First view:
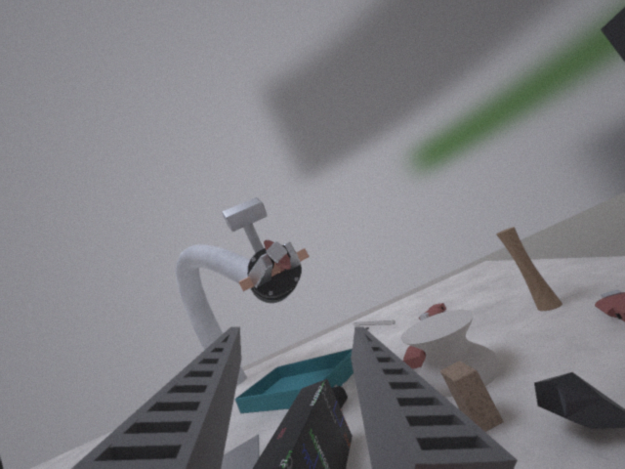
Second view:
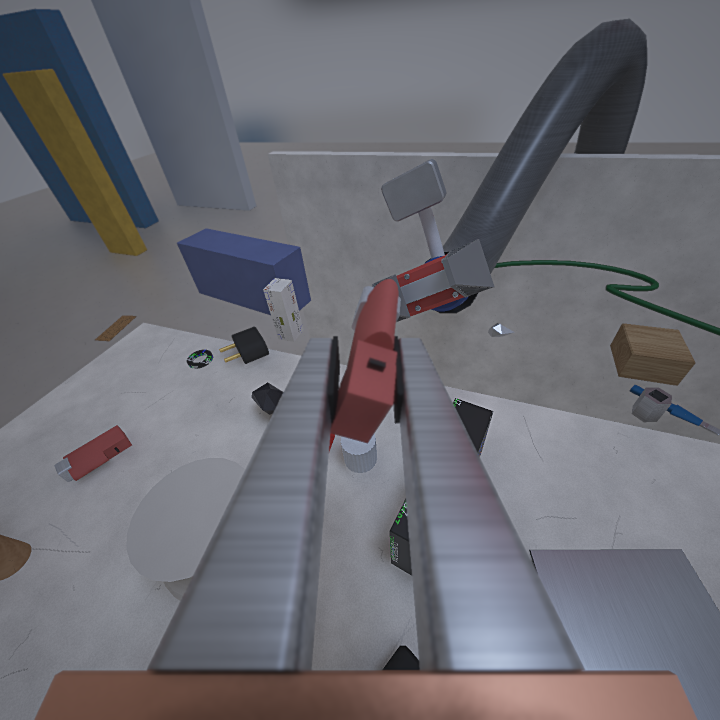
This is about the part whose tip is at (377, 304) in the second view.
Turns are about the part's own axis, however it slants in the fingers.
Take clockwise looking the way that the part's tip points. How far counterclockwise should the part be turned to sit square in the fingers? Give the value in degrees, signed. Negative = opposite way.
17.3
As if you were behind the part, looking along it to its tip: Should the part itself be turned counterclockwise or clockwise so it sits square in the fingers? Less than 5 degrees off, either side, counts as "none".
counterclockwise
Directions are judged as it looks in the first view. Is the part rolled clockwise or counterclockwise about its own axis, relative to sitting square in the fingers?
counterclockwise
